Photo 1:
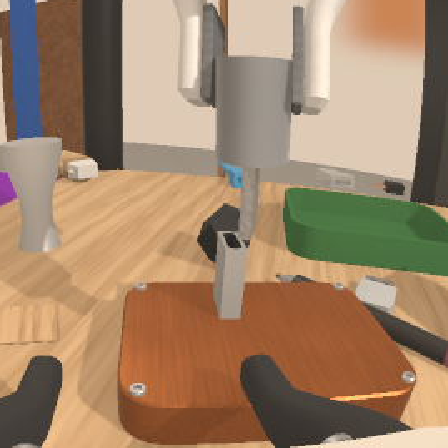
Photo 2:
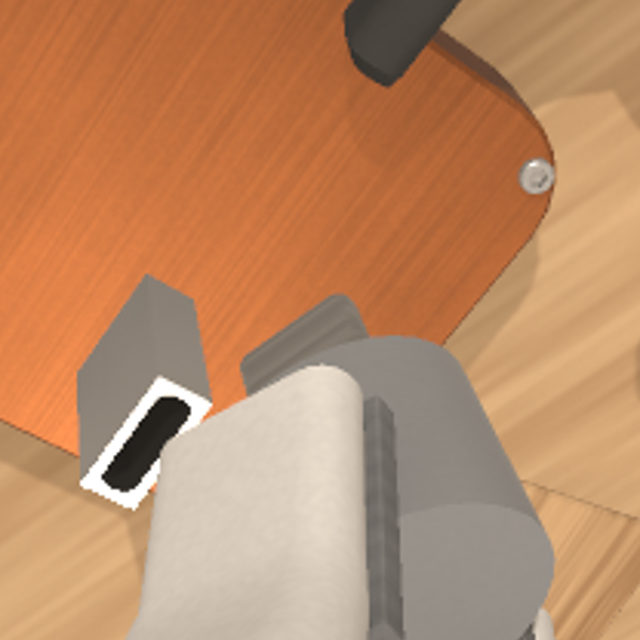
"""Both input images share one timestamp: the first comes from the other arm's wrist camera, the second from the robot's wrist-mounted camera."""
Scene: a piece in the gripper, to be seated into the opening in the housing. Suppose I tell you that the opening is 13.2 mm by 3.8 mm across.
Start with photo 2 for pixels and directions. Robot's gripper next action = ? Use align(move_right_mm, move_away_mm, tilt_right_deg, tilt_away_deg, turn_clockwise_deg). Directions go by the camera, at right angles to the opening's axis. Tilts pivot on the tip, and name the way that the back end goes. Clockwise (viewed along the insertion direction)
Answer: align(-17.2, 16.8, -1, 0, -19)
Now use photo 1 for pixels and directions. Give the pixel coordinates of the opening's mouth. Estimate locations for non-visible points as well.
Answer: [232, 240]
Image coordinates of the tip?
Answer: [247, 231]
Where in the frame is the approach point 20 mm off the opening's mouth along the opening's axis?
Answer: [236, 178]
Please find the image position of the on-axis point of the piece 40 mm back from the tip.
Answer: [254, 70]
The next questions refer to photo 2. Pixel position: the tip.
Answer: [297, 336]
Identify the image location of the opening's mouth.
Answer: [145, 444]
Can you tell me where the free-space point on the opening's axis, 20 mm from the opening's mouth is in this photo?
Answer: [158, 558]
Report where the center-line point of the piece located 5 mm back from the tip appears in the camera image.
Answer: [306, 362]
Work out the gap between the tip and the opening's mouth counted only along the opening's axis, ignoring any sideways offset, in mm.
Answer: 11.5 mm
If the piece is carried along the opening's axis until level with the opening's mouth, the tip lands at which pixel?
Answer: [281, 281]
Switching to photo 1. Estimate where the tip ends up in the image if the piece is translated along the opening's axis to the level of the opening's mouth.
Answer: [243, 272]
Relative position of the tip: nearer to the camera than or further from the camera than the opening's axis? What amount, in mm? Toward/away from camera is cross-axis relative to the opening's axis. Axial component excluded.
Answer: nearer, 23.6 mm
